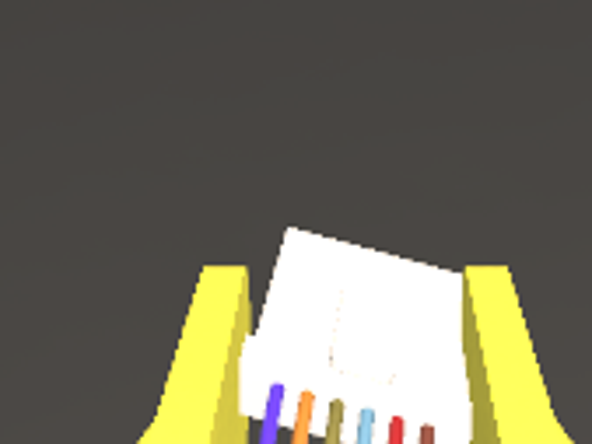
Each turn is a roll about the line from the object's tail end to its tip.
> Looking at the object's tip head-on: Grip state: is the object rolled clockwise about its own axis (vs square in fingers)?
No
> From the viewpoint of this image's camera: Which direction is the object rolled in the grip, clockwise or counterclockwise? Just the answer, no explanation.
Clockwise
